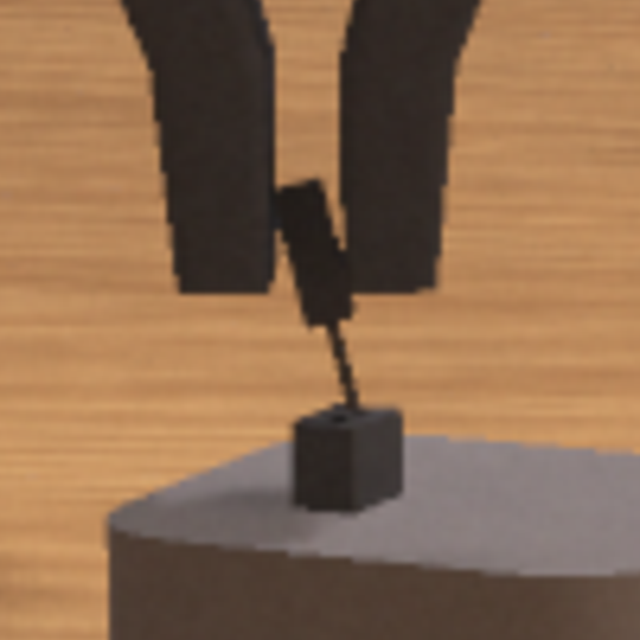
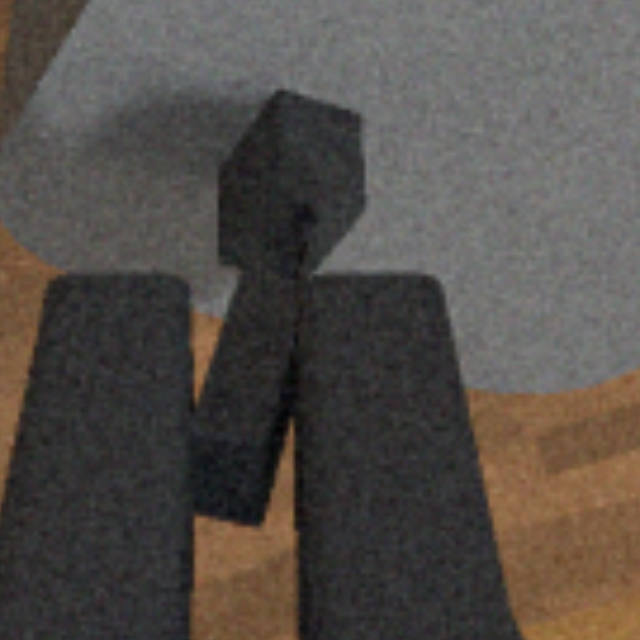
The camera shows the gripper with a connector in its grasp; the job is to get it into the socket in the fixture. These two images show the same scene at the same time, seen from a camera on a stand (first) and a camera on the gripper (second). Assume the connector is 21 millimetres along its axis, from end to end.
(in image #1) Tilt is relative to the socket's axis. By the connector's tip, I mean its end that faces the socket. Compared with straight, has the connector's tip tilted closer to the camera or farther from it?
Closer to the camera.
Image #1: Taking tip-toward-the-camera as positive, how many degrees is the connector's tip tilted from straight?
8 degrees
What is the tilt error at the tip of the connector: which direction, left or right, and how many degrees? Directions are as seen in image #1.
Right, 14°
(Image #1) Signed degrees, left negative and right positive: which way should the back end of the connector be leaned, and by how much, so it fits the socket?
+14°
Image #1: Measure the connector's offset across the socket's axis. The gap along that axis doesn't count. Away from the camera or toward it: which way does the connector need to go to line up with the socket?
toward
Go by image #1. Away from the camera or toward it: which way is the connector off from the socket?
away
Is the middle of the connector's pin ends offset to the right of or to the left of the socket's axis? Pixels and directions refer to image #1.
Right
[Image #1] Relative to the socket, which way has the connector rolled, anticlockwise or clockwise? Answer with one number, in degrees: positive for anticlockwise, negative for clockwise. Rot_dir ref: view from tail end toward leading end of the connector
+26
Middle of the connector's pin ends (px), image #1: (353, 406)
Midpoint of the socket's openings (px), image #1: (346, 415)
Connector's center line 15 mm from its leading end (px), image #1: (312, 247)
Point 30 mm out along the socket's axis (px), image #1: (340, 88)
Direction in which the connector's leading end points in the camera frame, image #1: [0.25, 0.96, 0.16]
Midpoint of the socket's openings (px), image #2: (291, 235)
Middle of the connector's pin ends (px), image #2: (302, 228)
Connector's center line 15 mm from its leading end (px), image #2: (249, 401)
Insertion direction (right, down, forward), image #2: [0.00, -0.66, 0.76]
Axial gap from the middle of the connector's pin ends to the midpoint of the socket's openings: 0.6 mm
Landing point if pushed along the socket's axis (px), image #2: (301, 221)
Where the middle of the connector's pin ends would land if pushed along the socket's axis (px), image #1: (353, 412)
